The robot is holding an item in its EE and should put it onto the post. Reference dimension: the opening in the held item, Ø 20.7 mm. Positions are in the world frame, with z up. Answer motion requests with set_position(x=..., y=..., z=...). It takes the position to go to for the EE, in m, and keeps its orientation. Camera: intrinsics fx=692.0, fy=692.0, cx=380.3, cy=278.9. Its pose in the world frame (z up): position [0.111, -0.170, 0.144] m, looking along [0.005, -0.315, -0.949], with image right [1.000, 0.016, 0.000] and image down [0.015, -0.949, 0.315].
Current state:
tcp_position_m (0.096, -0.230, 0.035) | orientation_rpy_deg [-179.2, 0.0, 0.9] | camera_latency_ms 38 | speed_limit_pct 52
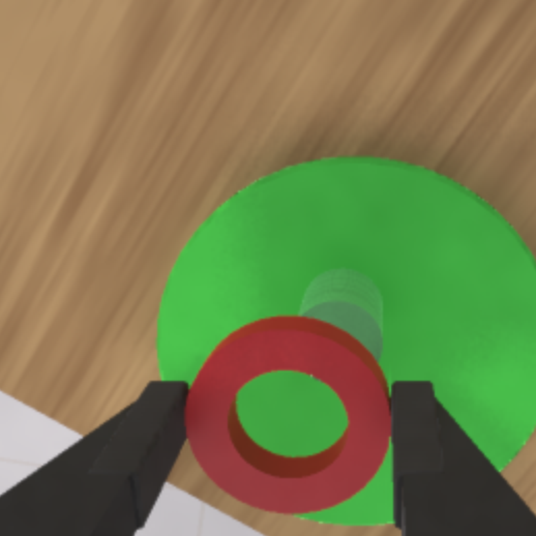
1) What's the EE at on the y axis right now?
-0.230 m

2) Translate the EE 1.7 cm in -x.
set_position(x=0.079, y=-0.230, z=0.035)
